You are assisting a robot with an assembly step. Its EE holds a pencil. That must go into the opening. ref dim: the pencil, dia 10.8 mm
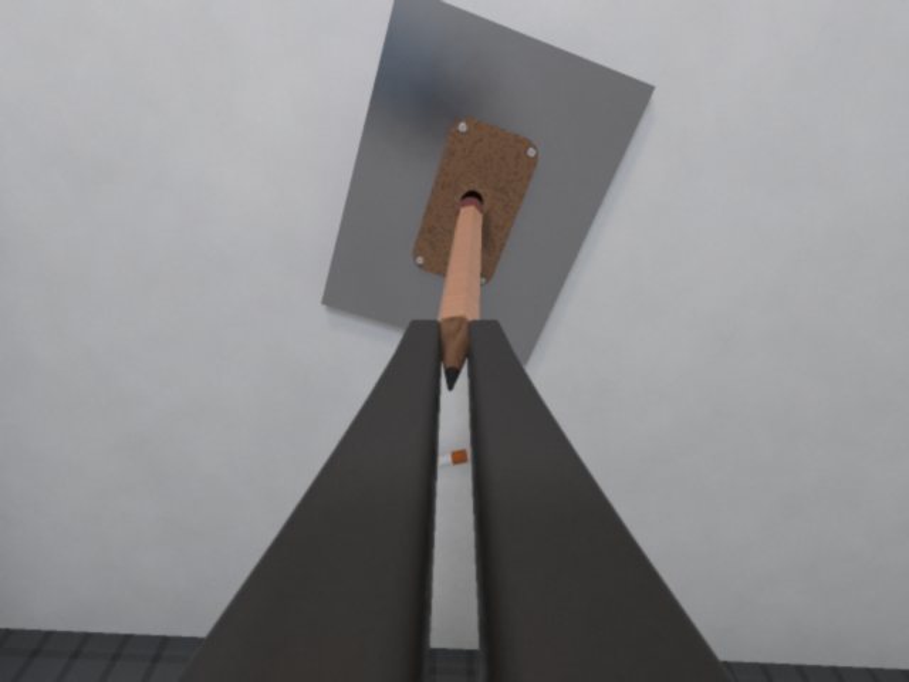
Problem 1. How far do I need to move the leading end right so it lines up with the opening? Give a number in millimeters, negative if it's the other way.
+1.7

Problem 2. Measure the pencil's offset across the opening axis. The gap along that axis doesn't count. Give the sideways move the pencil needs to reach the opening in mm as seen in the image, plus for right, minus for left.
+1.7 mm

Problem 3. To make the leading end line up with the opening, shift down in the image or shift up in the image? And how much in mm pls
down, 3.1 mm

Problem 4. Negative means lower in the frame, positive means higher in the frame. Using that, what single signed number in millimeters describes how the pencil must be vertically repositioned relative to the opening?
-3.1 mm

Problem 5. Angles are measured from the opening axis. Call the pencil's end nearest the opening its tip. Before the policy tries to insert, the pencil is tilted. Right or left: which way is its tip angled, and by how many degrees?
Right, 3 degrees

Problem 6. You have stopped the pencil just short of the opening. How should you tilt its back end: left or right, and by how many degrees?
Right, 3°

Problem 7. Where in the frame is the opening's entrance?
[472, 201]

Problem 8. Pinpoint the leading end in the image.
[470, 209]

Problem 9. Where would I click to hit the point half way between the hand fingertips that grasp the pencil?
[454, 347]

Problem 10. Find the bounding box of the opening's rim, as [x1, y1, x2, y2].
[460, 190, 483, 213]

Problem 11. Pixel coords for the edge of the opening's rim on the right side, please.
[483, 201]

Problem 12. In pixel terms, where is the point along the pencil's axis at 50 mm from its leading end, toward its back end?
[466, 241]

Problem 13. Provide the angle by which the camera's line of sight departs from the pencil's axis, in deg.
13 degrees

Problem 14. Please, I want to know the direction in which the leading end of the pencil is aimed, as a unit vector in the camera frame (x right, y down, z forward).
[0.05, -0.46, 0.89]

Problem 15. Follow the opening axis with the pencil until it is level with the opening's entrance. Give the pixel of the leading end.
[468, 195]
